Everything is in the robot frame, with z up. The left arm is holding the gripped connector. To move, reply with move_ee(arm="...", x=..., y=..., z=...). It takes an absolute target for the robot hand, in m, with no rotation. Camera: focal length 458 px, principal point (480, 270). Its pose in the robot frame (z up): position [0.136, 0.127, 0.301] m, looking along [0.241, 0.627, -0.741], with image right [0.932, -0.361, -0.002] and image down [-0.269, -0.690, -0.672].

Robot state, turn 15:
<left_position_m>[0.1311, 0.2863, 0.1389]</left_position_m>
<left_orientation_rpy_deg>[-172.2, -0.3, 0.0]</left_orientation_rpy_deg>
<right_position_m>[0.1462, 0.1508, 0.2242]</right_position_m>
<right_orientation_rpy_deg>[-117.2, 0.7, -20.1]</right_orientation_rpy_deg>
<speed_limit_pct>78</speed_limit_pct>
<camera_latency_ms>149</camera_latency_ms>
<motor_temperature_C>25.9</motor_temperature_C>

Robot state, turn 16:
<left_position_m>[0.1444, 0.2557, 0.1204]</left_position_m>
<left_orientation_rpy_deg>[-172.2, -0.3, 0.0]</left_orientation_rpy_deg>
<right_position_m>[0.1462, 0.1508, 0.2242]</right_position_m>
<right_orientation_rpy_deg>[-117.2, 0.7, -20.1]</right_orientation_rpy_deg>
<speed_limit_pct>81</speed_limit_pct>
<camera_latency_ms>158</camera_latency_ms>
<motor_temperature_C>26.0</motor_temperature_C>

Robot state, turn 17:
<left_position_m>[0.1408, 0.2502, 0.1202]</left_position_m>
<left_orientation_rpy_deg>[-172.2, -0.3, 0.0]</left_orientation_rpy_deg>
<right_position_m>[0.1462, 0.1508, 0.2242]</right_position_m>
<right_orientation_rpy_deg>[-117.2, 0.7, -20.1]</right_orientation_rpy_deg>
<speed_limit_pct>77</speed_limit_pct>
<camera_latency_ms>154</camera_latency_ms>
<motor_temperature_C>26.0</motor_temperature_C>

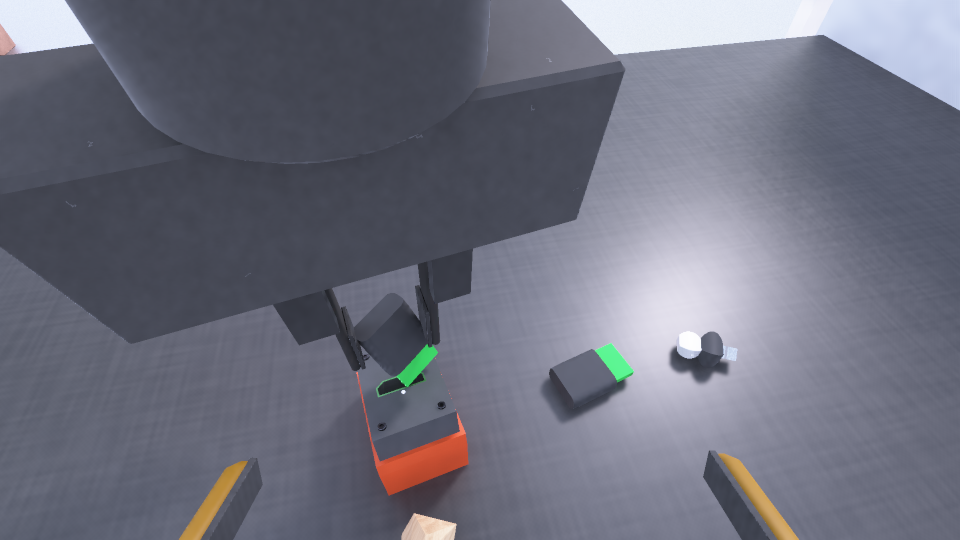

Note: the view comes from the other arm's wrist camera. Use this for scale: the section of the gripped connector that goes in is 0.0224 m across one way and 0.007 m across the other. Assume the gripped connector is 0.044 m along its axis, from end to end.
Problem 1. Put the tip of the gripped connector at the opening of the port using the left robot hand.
move_ee(arm="left", x=0.1300, y=0.2476, z=0.1158)
